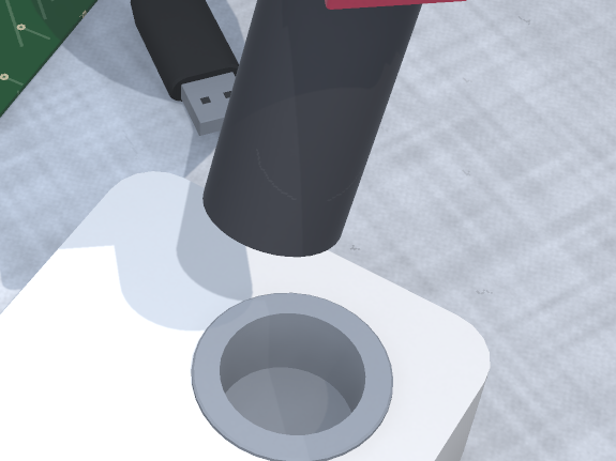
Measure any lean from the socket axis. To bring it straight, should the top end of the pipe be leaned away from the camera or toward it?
Lean it 16 degrees toward the camera.
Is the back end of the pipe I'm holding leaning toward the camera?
No.
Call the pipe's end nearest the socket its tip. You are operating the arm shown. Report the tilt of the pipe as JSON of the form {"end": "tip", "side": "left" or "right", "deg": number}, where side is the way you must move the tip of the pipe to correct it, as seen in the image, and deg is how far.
{"end": "tip", "side": "right", "deg": 9}
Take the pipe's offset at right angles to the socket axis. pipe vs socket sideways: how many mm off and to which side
6.3 mm, left
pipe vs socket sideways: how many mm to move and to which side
6.3 mm, right
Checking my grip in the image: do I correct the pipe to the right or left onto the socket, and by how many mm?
Right, 6.3 mm
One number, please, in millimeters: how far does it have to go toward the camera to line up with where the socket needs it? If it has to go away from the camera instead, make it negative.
+1.5 mm
